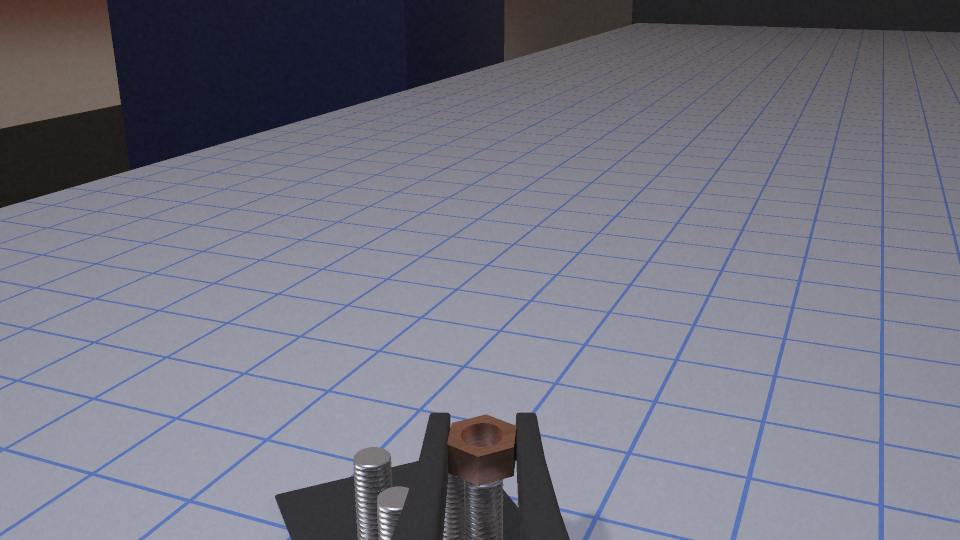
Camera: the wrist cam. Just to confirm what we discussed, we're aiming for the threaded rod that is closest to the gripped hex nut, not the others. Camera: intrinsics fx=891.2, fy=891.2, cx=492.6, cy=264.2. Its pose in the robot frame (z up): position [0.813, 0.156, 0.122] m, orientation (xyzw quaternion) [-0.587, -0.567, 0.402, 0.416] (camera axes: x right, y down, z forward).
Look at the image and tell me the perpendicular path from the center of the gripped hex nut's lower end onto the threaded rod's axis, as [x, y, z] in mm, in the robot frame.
[-1.9, 0.2, 0.0]
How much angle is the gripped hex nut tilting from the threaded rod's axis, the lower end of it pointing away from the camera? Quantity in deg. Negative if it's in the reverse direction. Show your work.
Lower end at (482, 464)
10 mm back along its center line: (482, 420)
If it were straight, that would be at (482, 419)
The difference has a component of 1.3 px nearer to the camera
At about 2.58 px/mm, that's 1.3 / 2.58 = 0.5 mm
Its upper end leans asin(0.5 / 10) = 3° that way, so its lower end points further from the camera
Answer: +3
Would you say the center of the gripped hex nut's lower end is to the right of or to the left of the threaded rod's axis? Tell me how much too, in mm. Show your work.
Lower end at (482, 464), threaded rod at (483, 475)
Gap along the axis ≈ 3.8 mm
Pushed straight on, it lands at (482, 480)
Its miss has a component of 0.8 px to the left
Scale that way ≈ 5.03 px/mm
Offset = 0.8 / 5.03 = 0.2 mm
Answer: 0.2 mm left
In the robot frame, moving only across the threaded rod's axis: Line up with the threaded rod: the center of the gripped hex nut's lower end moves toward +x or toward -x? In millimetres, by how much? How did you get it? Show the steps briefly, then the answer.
Move to the right ≈ 0.2 mm, along [0.02, 1.00, 0.00]
Move further from the camera ≈ 1.9 mm, along [-1.00, 0.02, 0.00]
x: 0.2 × 0.02 + 1.9 × -1.0 = -1.9 mm
Answer: 1.9 mm -x
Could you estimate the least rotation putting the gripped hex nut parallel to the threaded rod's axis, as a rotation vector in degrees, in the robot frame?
[-1, -3, 0]
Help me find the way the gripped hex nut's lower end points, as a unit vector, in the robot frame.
[-0.05, 0.01, -1.00]
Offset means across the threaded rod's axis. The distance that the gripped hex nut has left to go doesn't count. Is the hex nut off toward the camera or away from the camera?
toward the camera
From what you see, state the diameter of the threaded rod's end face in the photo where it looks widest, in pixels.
38
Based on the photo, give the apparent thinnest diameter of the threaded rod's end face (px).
21
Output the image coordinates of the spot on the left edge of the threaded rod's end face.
(464, 475)
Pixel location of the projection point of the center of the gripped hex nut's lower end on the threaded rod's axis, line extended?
(483, 458)
